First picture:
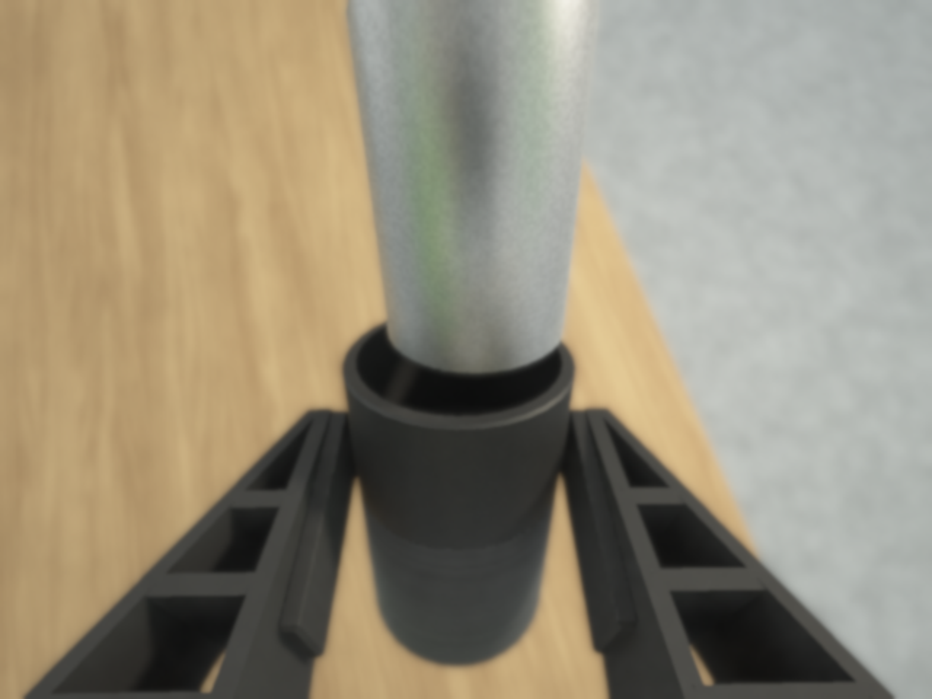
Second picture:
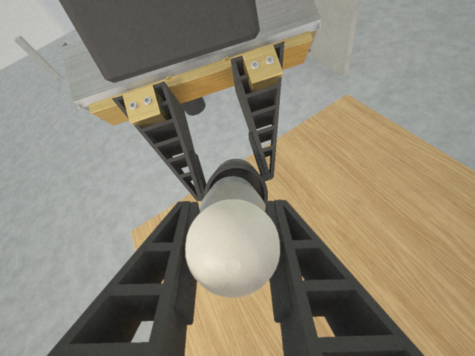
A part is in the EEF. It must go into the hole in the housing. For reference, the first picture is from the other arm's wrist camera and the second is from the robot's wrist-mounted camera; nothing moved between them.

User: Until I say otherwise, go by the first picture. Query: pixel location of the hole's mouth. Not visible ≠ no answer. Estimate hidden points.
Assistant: [459, 353]
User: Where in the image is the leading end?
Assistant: [475, 325]
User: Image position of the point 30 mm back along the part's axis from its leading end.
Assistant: [472, 72]
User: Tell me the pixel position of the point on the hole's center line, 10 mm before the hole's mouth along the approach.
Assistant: [459, 287]
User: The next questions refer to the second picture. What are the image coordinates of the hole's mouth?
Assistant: [236, 196]
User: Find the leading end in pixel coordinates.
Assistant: [232, 200]
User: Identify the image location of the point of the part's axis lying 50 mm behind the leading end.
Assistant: [232, 232]
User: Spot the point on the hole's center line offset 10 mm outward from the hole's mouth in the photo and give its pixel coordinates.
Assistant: [236, 200]
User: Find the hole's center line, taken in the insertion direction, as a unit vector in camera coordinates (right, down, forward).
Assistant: [-0.01, -0.14, 0.99]
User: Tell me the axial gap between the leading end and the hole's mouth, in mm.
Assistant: 4 mm
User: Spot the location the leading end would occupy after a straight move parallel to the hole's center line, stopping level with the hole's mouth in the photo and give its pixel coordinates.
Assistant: [232, 198]
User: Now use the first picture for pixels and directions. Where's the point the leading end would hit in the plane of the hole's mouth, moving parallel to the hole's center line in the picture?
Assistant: [474, 350]
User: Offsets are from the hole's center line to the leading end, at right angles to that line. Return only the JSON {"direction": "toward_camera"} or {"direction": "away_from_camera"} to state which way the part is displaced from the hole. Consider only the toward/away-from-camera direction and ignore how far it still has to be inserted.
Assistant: {"direction": "away_from_camera"}
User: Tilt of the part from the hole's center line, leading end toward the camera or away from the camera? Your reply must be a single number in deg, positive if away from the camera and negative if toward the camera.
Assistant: +3
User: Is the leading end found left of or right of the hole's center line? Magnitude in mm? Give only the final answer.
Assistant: Right, 2 mm
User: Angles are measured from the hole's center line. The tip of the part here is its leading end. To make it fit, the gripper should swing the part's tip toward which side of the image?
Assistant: Left
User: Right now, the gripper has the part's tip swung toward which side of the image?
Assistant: Right
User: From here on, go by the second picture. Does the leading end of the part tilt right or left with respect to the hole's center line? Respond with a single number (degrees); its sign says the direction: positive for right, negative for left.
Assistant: -1
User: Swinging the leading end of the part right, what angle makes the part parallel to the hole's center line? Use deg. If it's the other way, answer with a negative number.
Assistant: +1
